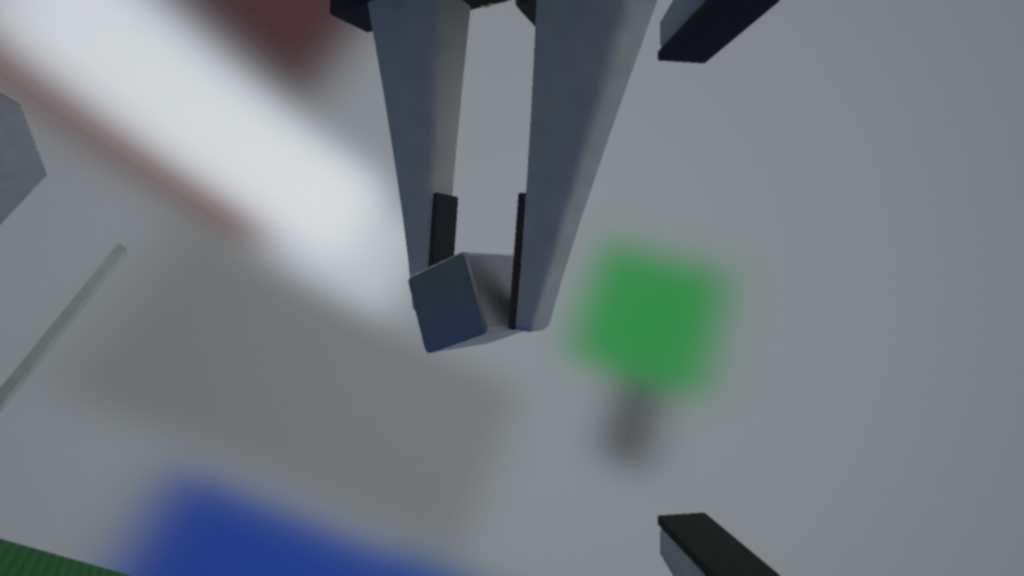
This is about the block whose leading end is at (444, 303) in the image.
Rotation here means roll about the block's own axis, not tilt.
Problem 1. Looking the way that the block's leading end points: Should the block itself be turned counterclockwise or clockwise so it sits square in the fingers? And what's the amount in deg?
counterclockwise, 24°
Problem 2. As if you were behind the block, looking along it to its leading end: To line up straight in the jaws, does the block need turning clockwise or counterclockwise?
counterclockwise
